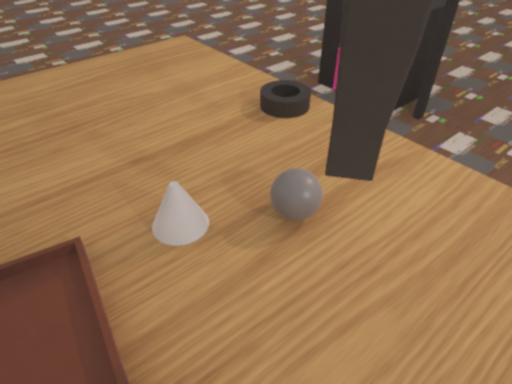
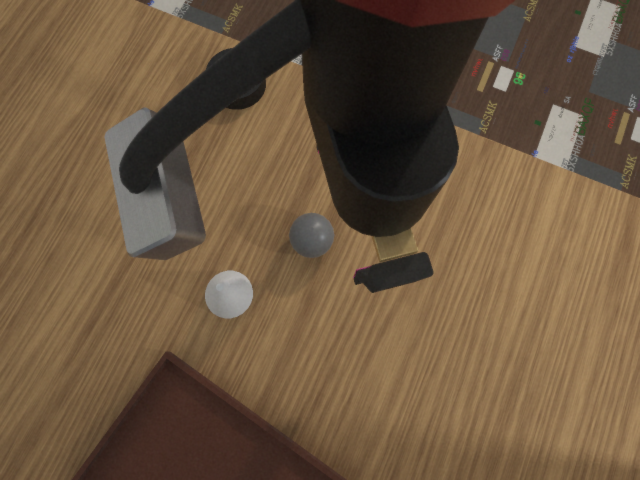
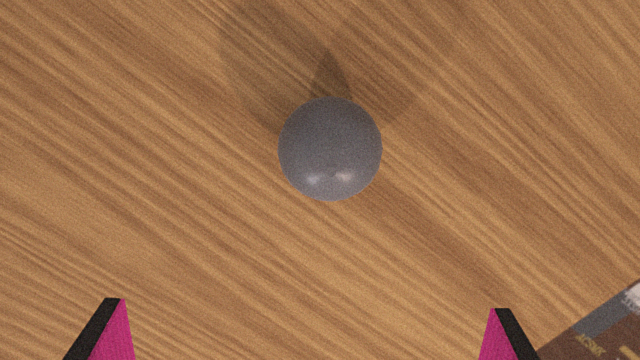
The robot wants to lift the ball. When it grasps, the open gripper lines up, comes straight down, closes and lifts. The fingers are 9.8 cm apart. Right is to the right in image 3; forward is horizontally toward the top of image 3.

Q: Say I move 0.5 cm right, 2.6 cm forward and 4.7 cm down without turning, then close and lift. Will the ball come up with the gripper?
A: No.
